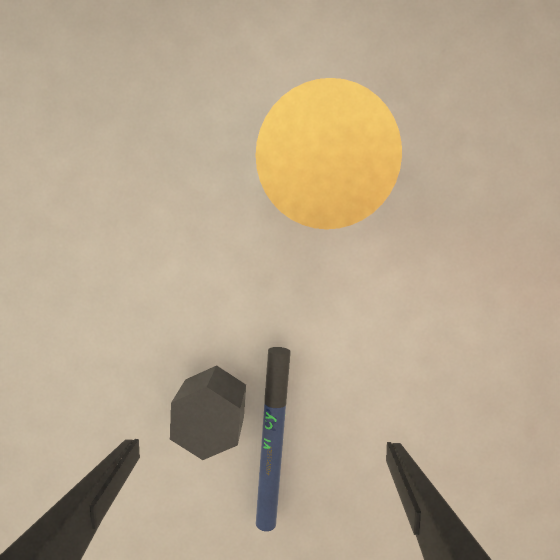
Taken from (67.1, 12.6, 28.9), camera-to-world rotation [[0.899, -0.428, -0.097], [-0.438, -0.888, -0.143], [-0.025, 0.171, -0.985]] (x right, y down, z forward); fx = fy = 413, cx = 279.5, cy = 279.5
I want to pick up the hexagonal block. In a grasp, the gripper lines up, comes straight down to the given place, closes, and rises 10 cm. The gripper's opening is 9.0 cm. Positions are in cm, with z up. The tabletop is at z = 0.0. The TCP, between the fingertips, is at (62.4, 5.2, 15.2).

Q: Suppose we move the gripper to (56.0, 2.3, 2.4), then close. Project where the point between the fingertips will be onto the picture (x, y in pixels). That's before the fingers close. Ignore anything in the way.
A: (210, 413)

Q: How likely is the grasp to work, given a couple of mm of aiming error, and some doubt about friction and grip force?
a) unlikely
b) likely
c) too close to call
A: b

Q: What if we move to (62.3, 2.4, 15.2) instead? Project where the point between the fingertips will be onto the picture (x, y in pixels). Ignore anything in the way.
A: (293, 512)

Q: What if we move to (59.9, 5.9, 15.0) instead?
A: (196, 456)
